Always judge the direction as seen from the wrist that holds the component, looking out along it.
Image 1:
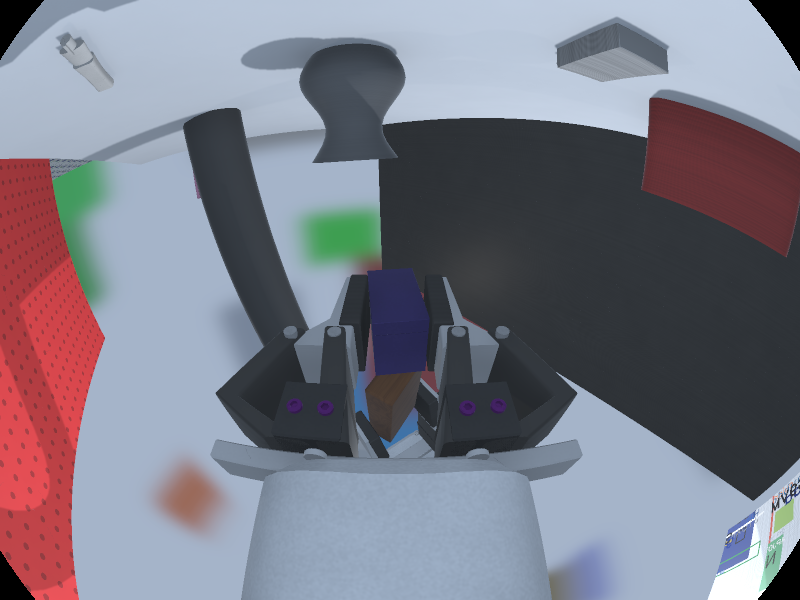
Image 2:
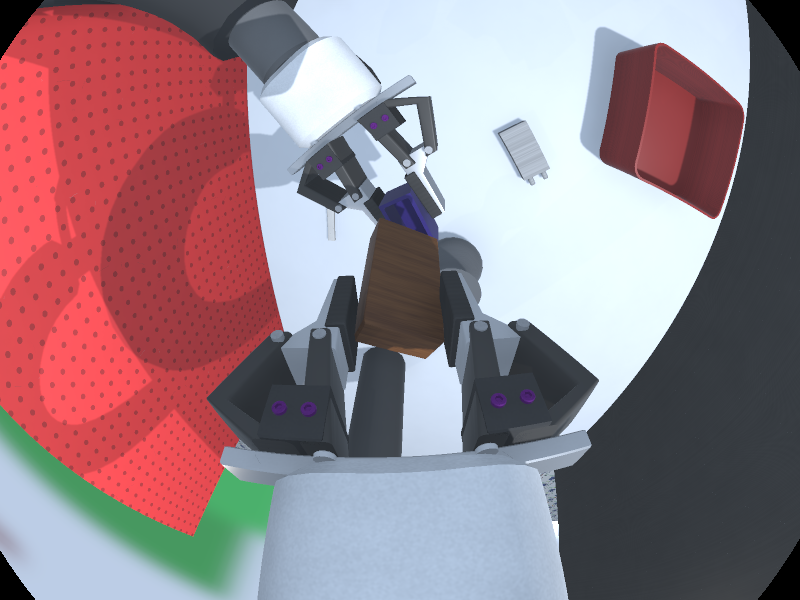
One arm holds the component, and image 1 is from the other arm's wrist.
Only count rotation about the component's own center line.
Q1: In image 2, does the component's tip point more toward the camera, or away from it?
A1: away

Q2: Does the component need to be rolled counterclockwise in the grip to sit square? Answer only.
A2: yes
